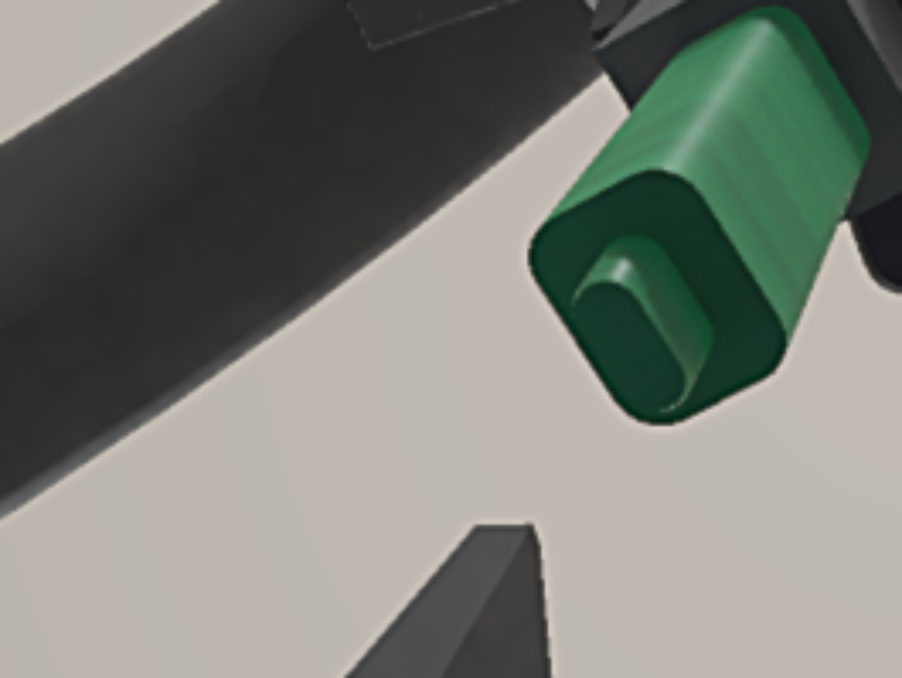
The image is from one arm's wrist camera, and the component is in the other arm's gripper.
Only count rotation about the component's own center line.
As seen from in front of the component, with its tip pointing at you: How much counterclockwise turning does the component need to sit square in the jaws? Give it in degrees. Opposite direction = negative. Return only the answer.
-10.1
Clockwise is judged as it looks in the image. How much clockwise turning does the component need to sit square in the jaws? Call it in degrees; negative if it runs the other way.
10.1
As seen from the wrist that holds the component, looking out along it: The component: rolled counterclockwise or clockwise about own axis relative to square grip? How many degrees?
Clockwise, 10.1 deg
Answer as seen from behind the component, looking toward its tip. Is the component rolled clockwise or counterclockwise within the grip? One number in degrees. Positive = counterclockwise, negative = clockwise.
-10.1
